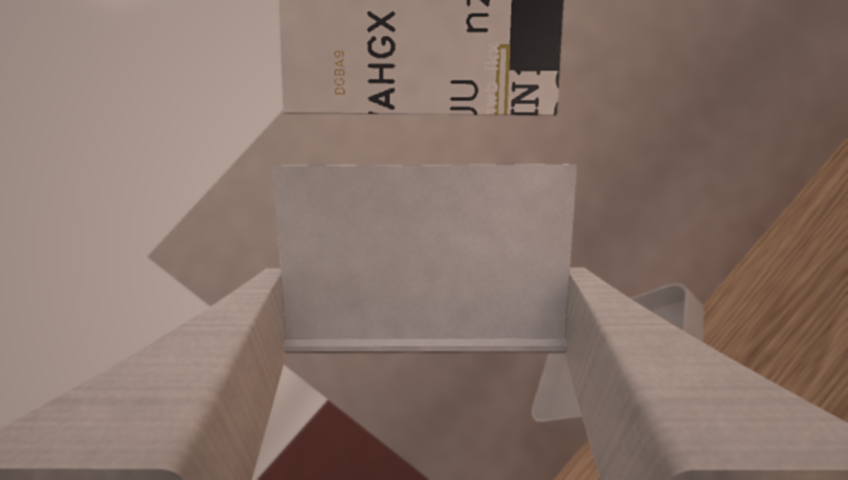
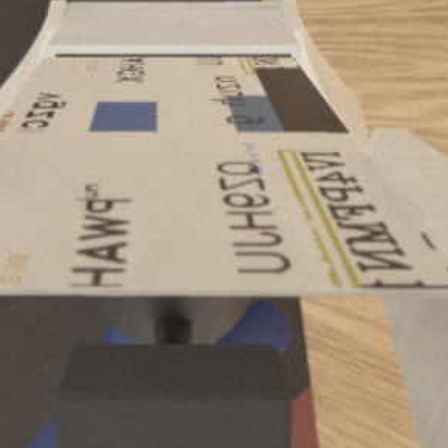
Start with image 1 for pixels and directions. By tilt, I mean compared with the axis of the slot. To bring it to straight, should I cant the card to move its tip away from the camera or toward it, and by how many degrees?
Tip away from the camera, 3°
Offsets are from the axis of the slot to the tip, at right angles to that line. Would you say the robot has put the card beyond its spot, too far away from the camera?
Yes
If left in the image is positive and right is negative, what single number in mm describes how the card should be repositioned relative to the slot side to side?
-1 mm
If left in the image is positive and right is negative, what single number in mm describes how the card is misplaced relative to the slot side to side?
+1 mm
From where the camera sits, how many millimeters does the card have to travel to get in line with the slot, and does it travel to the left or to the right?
1 mm, to the right
